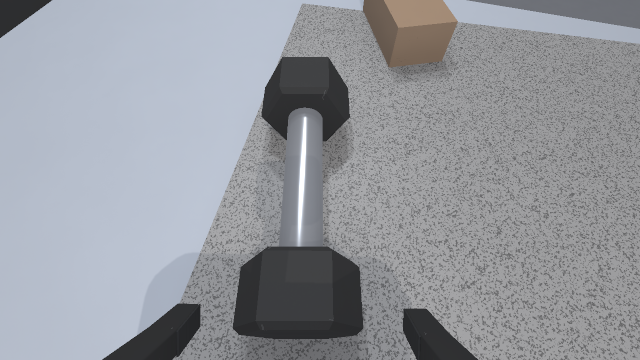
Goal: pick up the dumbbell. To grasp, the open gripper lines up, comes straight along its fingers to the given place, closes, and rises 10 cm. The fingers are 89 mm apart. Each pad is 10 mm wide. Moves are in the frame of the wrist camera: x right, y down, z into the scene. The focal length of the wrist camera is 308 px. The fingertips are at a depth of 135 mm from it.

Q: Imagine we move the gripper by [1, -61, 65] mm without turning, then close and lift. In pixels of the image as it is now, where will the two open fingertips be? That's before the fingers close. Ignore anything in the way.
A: [240, 177] and [377, 180]

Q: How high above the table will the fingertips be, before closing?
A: 19 mm

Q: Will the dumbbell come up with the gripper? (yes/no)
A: yes
